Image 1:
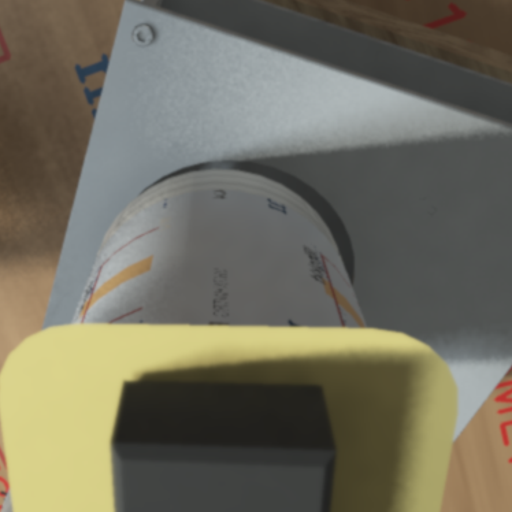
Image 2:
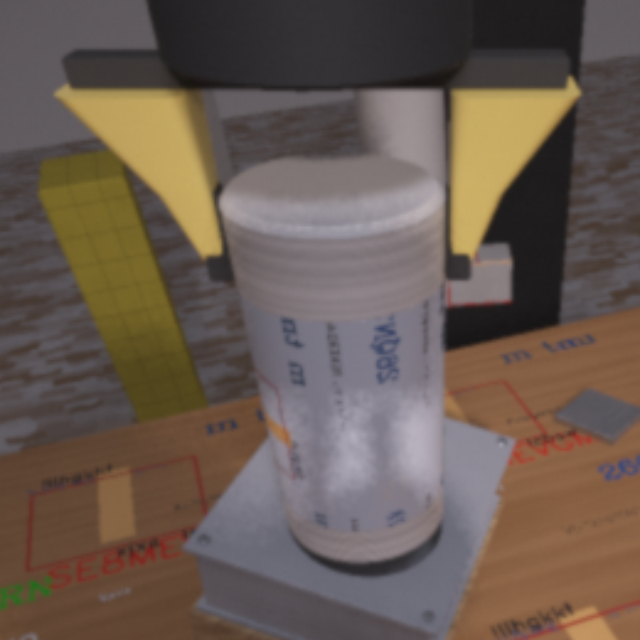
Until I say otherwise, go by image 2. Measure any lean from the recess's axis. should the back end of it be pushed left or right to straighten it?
right

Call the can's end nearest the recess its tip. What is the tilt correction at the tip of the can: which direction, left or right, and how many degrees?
Left, 8°

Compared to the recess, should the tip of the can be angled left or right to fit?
Left.

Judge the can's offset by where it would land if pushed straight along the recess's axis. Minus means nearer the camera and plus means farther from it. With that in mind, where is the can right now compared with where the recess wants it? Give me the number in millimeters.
-3 mm

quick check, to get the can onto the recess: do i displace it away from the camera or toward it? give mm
away from the camera, 3 mm

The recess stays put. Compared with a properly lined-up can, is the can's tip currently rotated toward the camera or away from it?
The tip is rotated 4° toward the camera.

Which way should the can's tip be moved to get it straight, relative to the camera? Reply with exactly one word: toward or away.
away

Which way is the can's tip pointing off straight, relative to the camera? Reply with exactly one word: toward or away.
toward
